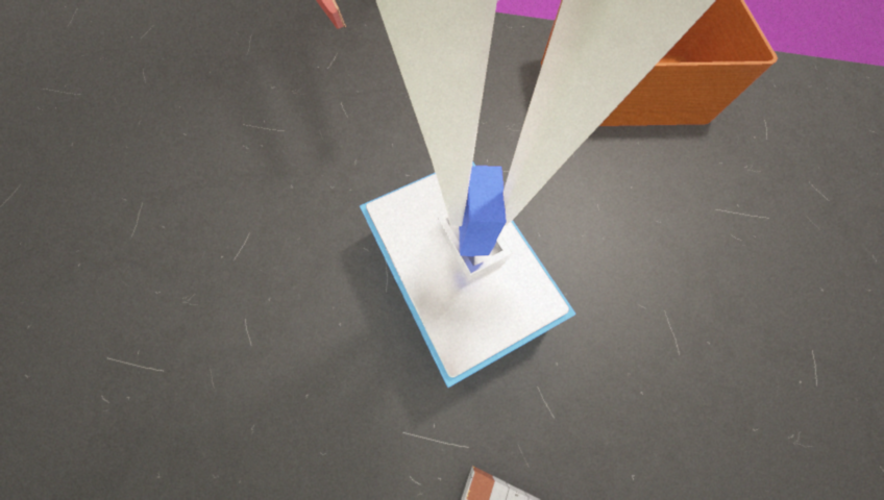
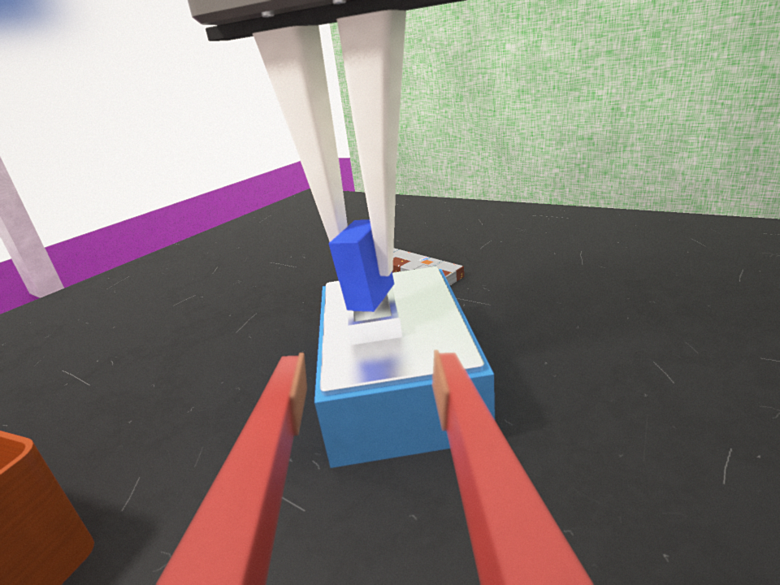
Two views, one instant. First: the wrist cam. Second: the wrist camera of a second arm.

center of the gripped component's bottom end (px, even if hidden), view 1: (473, 232)
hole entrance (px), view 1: (473, 234)
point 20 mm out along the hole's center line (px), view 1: (477, 219)
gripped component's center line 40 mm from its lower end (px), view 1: (485, 193)
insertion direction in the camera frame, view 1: [0.00, 0.36, 0.93]
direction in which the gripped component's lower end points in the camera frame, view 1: [-0.06, 0.40, 0.91]
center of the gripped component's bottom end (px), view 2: (371, 297)
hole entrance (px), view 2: (371, 303)
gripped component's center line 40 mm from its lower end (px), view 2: (356, 232)
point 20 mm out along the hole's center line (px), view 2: (366, 272)
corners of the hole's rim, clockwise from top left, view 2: (352, 293), (386, 288), (392, 315), (353, 321)
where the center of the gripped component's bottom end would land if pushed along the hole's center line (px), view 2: (372, 303)
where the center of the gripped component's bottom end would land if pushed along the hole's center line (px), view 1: (472, 234)
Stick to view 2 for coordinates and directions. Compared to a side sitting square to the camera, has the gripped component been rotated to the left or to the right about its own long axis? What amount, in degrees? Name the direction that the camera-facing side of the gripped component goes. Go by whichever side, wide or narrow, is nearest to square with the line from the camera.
left, 30.1°
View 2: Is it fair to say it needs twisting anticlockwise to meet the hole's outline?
Yes
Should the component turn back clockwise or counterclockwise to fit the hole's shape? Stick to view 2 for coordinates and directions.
counterclockwise
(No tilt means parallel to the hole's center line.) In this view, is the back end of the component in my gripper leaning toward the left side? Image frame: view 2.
Yes
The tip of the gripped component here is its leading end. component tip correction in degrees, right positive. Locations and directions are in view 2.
-4.0
